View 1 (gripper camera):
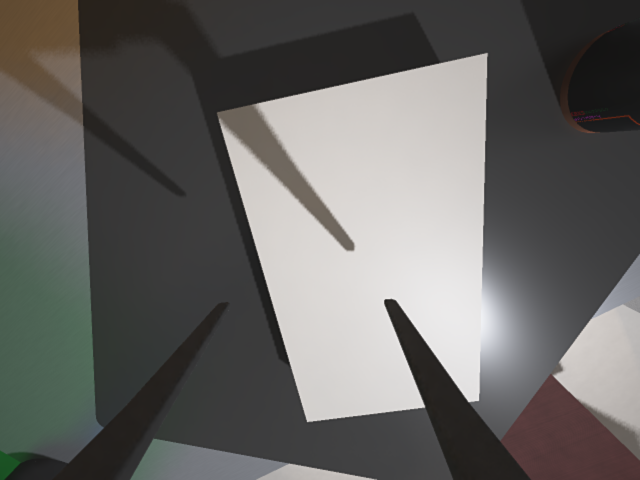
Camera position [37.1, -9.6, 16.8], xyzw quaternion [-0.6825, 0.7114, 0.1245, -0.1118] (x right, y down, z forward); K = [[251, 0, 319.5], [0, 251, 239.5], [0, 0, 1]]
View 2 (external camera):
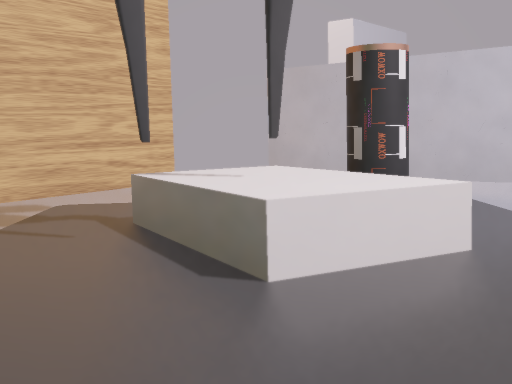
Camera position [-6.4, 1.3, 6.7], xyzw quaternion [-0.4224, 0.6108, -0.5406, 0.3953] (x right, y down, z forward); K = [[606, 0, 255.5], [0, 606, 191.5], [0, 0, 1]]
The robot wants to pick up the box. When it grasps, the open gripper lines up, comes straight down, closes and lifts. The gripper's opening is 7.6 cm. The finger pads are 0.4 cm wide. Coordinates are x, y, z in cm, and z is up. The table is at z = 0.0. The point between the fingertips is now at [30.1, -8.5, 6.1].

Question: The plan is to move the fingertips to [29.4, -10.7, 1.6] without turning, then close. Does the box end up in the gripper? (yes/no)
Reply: no

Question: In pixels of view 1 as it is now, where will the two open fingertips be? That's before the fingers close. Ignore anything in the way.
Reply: [286, 273] and [400, 270]

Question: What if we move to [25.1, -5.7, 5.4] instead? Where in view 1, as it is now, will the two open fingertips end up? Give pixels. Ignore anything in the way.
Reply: [199, 371] and [328, 369]

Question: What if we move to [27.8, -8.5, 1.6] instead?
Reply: [258, 295] and [367, 293]

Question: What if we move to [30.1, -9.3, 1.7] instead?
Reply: [265, 265] and [380, 263]

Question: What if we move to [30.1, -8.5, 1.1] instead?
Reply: [255, 262] and [367, 260]

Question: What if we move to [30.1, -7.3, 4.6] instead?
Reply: [217, 289] and [354, 286]

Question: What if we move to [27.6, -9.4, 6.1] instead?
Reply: [254, 344] and [399, 341]

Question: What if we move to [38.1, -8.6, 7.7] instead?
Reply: [176, 123] and [408, 114]
